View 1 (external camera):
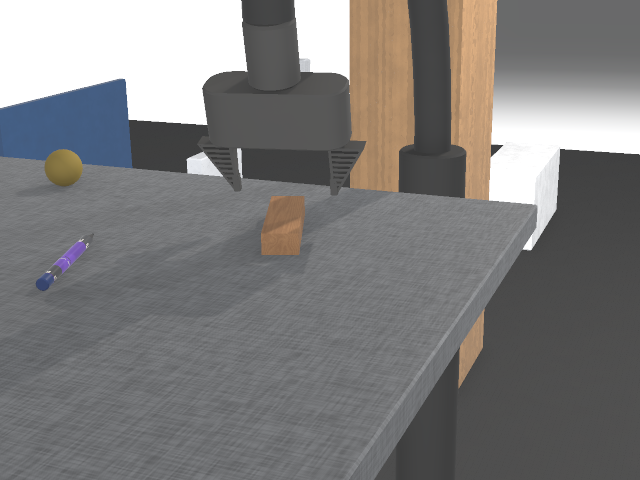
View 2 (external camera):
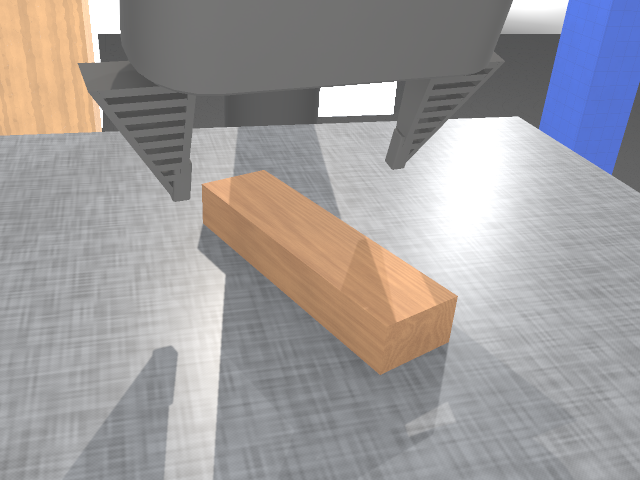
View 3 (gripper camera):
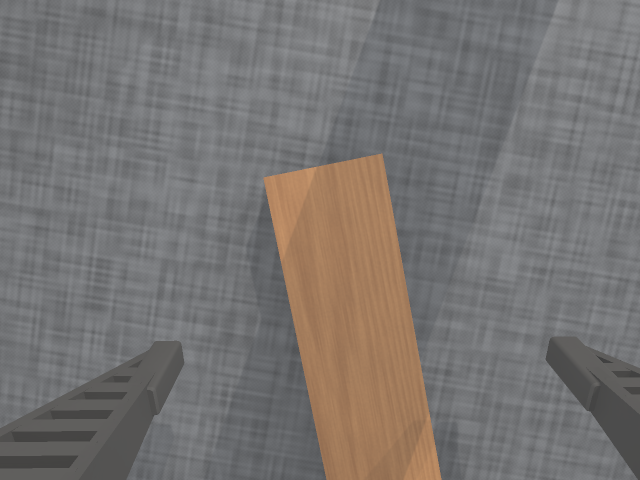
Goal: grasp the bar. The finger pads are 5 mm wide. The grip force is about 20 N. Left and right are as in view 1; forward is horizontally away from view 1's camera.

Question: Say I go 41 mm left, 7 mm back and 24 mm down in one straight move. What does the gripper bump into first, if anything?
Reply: The bar
